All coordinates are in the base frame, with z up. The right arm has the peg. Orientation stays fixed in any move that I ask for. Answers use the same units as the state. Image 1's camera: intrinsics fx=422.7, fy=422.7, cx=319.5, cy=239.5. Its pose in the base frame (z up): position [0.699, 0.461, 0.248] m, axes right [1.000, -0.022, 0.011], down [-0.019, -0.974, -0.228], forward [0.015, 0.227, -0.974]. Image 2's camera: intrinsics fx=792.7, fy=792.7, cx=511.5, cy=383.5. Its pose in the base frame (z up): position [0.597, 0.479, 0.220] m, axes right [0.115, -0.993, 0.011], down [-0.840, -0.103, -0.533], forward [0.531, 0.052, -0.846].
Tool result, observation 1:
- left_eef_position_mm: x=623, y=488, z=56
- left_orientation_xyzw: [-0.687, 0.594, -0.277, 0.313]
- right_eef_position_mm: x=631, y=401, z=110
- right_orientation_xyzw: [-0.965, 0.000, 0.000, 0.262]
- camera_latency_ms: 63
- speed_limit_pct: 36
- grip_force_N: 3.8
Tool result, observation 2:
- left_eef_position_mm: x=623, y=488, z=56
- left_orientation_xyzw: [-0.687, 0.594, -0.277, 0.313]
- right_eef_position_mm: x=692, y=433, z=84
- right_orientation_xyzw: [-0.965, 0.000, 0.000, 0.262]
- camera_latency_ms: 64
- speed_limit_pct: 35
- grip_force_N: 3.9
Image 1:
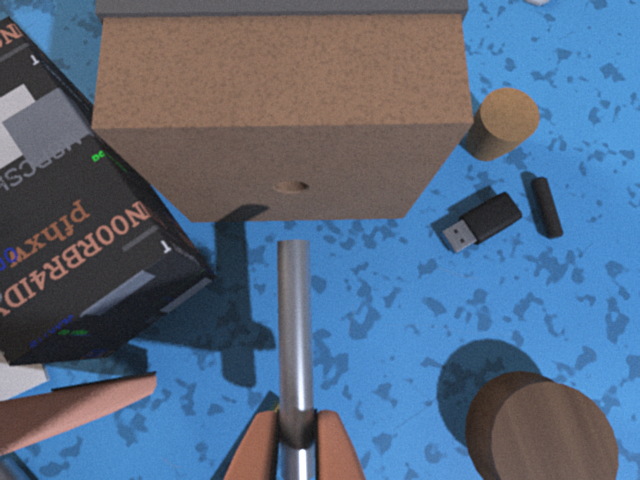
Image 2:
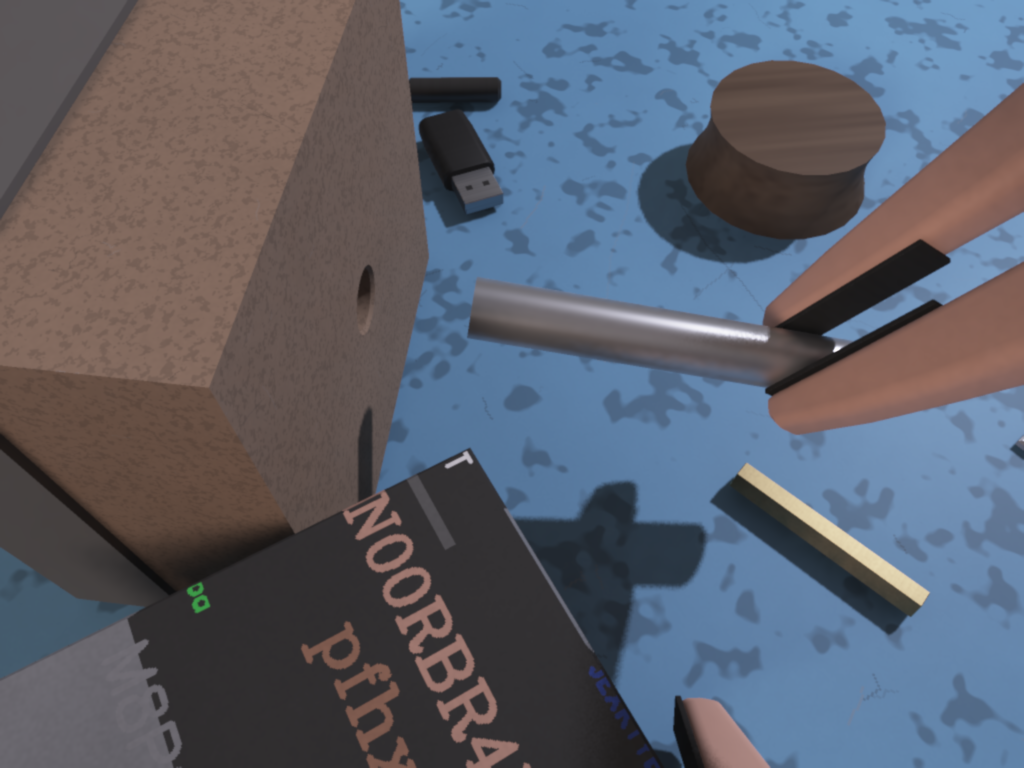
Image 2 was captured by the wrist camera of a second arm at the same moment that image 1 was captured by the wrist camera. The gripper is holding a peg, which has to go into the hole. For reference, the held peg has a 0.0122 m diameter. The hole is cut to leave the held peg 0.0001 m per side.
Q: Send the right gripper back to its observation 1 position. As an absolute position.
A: x=631, y=401, z=110
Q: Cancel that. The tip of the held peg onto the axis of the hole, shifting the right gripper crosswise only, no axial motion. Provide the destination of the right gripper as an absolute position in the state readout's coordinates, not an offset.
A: x=691, y=433, z=84
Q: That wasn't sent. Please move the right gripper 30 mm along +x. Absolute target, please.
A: x=722, y=433, z=84
